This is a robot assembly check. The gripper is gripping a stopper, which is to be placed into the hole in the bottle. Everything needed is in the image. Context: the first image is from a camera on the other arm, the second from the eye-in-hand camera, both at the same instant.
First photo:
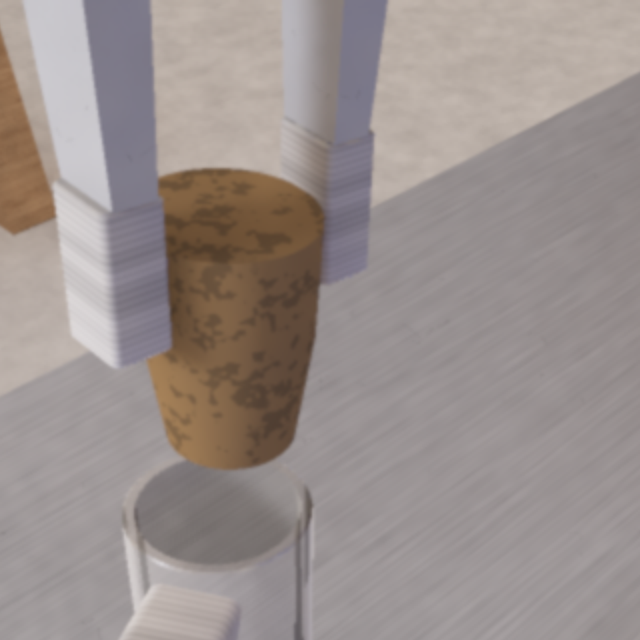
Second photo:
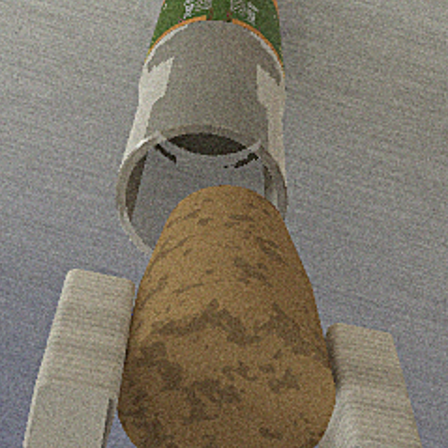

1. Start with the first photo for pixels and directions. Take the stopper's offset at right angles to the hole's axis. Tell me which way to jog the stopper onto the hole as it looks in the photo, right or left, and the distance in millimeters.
Left, 3 millimeters

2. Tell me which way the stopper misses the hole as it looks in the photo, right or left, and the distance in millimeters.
Right, 3 millimeters

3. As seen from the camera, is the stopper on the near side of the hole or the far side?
far

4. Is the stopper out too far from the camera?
Yes
